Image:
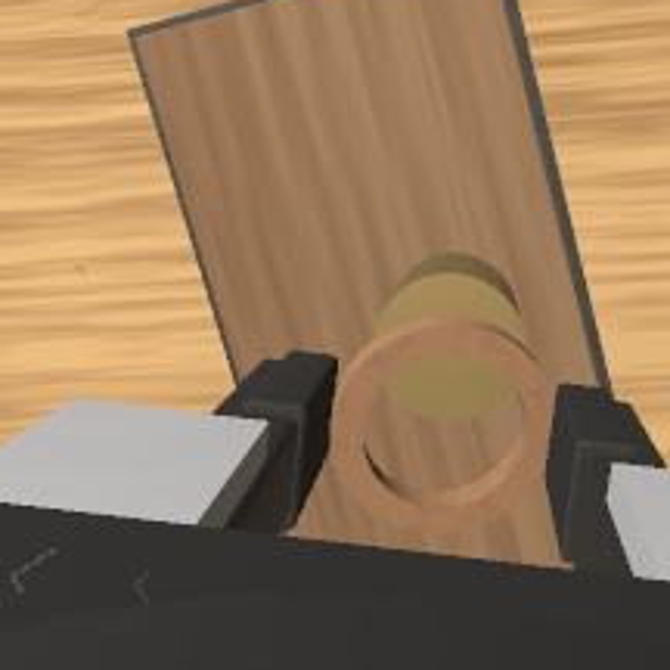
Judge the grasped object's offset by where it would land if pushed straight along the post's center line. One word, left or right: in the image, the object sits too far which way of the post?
left

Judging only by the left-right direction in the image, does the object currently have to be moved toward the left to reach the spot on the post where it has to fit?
No

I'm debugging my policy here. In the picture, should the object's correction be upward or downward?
Upward

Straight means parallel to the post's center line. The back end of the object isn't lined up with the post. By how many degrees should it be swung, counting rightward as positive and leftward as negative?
-9°

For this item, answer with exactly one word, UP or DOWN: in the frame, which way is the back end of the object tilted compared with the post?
DOWN

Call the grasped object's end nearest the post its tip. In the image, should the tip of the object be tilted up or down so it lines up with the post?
down
